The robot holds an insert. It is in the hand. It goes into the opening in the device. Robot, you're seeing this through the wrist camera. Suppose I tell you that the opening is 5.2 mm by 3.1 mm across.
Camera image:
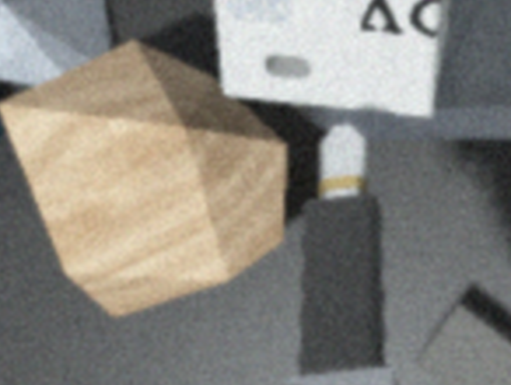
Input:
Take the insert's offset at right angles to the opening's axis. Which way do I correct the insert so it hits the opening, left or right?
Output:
left

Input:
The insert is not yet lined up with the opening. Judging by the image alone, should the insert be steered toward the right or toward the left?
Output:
Toward the left

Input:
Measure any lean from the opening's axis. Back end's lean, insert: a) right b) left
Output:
a

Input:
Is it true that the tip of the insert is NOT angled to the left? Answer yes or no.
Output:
no

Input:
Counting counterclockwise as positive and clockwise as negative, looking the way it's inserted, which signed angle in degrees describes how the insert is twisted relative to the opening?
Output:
10°

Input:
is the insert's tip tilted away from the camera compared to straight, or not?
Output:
yes

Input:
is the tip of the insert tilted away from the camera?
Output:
yes

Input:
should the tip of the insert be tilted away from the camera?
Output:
no
